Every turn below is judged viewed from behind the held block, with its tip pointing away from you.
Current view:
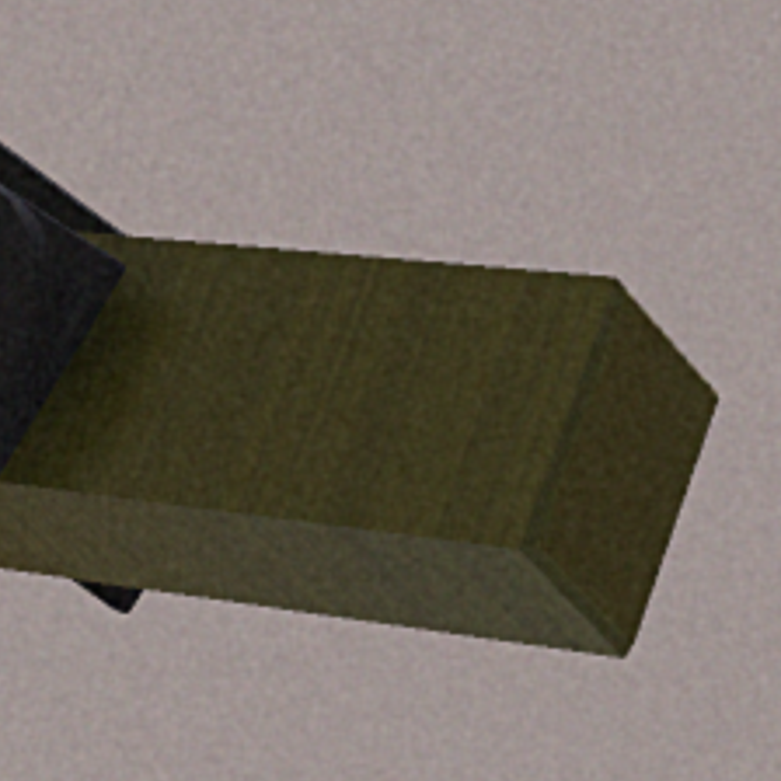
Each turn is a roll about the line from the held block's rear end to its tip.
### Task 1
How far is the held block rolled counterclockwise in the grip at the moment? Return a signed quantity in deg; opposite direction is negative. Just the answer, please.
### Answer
+12
